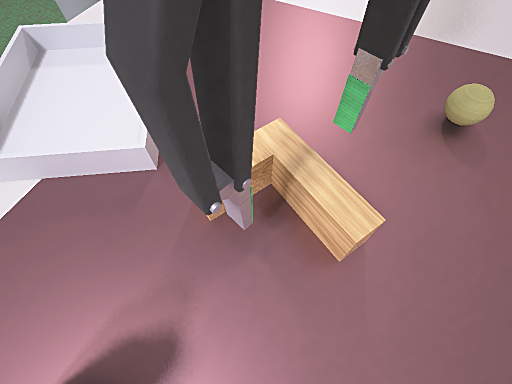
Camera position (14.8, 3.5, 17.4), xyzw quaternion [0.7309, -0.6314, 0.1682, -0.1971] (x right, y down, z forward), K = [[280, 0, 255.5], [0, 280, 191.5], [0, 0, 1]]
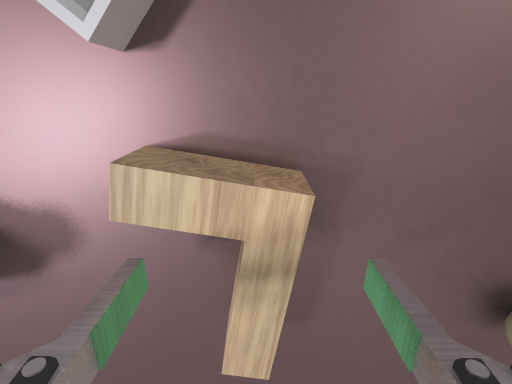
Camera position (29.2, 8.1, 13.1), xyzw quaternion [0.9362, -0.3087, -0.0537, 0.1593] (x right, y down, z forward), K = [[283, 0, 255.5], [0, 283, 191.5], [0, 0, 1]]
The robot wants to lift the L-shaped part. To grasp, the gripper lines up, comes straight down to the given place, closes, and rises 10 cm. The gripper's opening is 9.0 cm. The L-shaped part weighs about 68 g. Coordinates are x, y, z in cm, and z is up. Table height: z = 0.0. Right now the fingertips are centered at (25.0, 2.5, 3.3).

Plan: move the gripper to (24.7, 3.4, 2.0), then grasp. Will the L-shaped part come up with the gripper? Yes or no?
Yes
